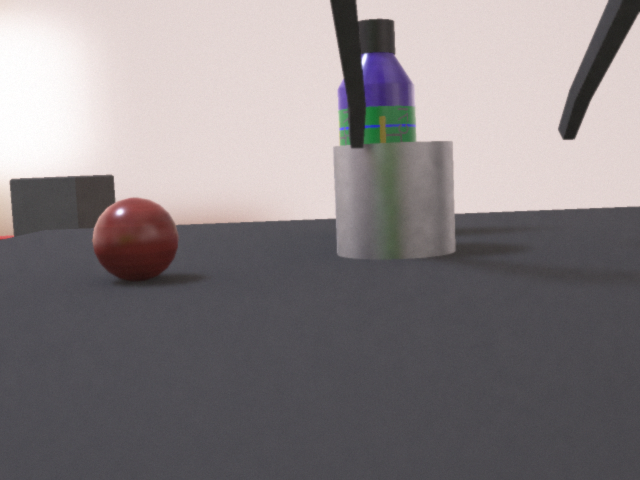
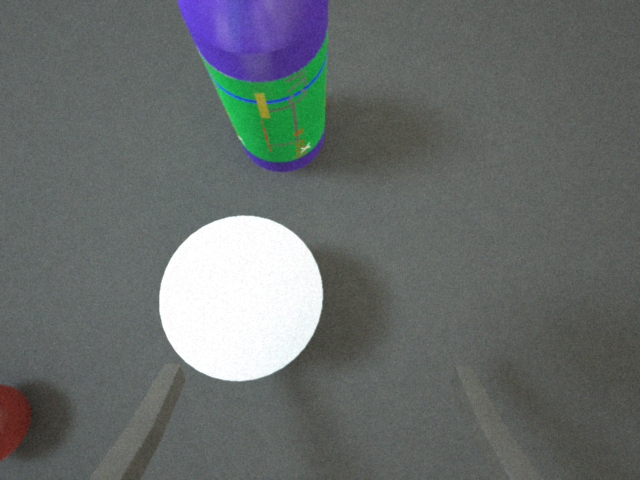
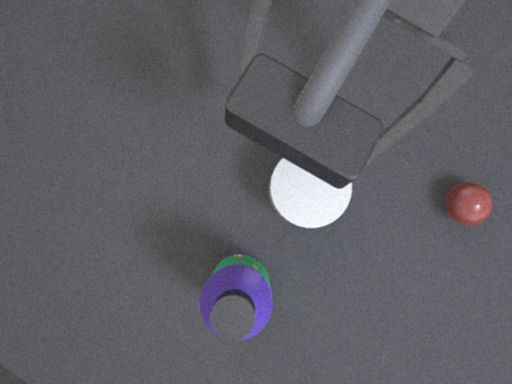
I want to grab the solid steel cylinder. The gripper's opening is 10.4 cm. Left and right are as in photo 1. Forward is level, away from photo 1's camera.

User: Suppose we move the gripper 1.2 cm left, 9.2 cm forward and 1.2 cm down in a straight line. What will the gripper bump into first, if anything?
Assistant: The solid steel cylinder
